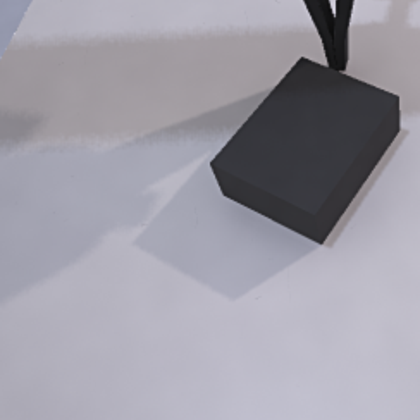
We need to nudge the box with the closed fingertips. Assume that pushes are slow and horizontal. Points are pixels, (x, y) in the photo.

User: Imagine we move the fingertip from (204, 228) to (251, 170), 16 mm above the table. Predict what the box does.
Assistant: It slides, and turns clockwise by about 10° (seen from above).
